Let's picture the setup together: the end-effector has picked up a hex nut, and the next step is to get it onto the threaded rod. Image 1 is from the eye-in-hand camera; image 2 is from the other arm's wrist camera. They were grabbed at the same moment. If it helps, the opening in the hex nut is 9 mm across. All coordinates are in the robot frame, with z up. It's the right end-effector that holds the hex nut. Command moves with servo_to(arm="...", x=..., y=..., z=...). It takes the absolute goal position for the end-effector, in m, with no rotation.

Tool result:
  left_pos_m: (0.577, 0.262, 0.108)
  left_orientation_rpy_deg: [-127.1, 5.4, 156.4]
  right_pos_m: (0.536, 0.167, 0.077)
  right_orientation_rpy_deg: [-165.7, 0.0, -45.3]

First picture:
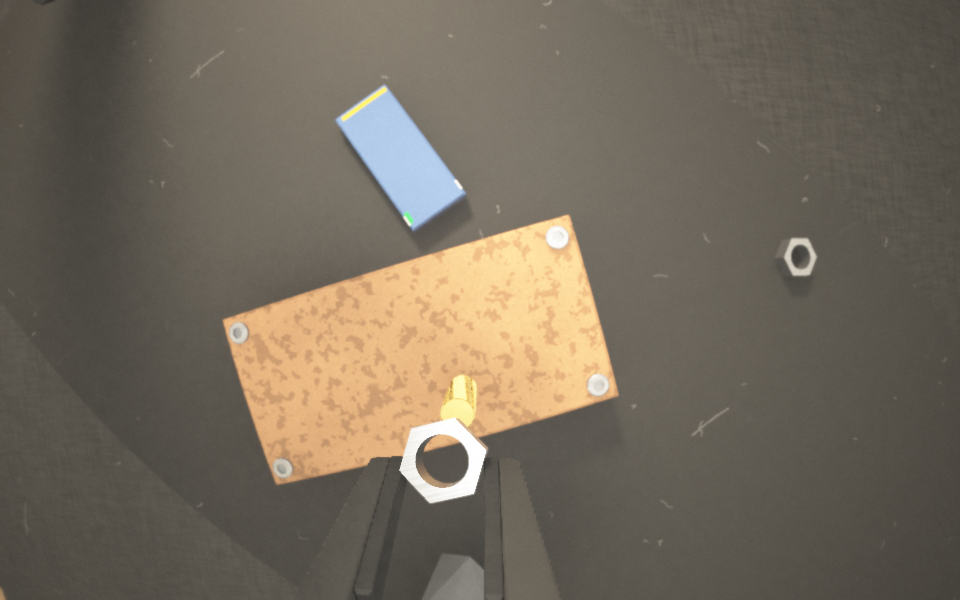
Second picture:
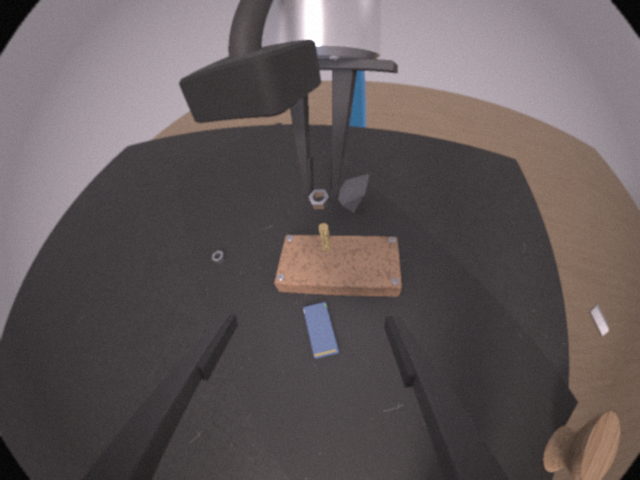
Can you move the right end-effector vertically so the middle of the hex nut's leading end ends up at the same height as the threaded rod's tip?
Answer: servo_to(arm="right", x=0.536, y=0.167, z=0.049)
